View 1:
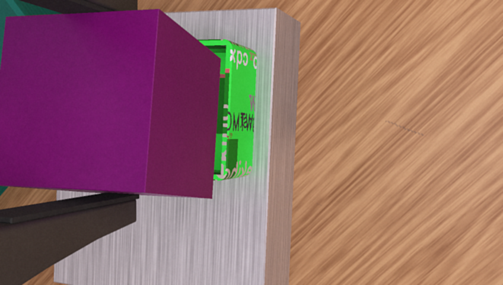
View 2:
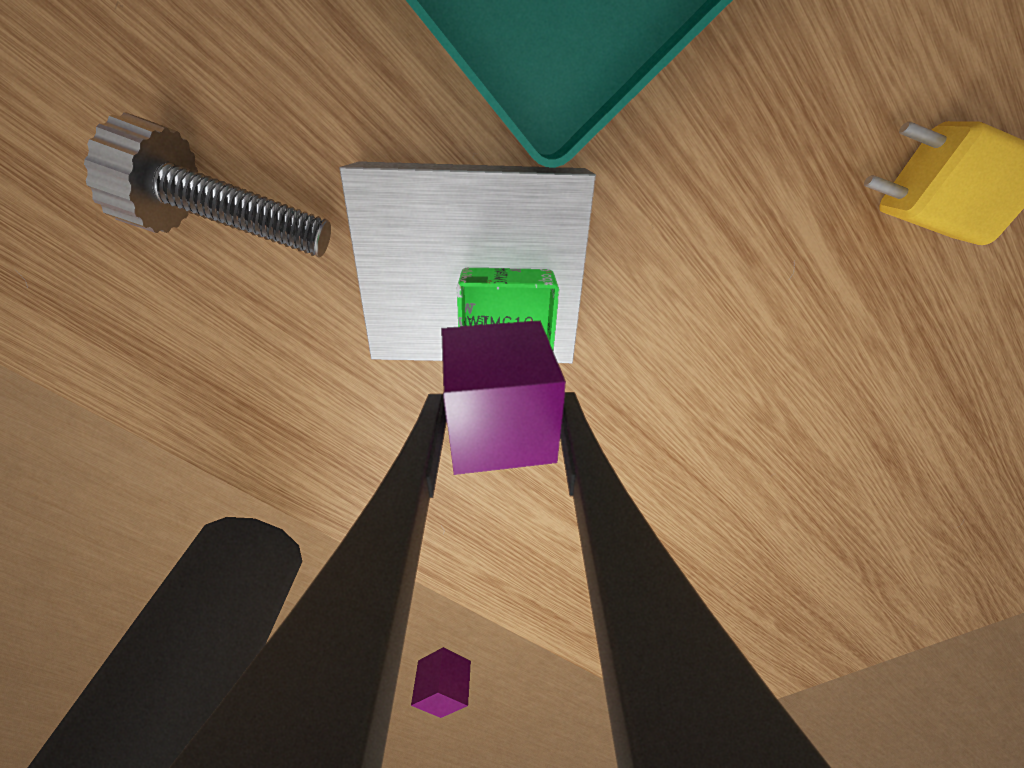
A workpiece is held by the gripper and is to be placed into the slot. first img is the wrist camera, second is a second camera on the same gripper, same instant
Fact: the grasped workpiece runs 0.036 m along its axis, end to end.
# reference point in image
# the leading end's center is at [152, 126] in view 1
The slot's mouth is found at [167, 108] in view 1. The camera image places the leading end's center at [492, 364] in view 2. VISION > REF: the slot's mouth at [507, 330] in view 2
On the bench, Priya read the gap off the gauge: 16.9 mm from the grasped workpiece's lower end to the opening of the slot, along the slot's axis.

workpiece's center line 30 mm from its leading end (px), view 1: [86, 104]
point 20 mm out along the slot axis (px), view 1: [126, 104]
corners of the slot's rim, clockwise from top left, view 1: [117, 46], [226, 45], [220, 175], [113, 166]
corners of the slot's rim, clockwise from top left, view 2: [460, 286], [555, 288], [548, 369], [463, 368]
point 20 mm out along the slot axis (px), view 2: [507, 354]
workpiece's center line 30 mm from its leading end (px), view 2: [503, 419]
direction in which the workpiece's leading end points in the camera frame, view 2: [-0.15, -0.61, 0.78]
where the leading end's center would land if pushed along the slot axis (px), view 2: [493, 343]
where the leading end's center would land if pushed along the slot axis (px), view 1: [185, 127]
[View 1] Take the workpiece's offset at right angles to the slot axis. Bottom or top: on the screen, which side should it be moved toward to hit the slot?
top
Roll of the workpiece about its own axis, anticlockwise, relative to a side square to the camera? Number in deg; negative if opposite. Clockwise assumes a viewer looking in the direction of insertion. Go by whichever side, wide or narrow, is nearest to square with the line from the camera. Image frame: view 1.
16.3
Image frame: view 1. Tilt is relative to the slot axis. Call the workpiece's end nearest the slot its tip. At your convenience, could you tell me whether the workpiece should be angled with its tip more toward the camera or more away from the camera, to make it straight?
Toward
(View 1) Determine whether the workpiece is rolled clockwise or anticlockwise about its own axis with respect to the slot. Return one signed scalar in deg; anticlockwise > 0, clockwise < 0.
2.1
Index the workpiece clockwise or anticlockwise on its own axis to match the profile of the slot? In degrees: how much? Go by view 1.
clockwise, 2.1°
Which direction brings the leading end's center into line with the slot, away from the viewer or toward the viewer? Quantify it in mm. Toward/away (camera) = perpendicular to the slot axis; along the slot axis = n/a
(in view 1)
away, 6.2 mm
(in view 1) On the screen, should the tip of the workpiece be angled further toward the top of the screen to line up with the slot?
Yes
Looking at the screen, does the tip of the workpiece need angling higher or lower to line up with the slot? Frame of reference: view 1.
Higher
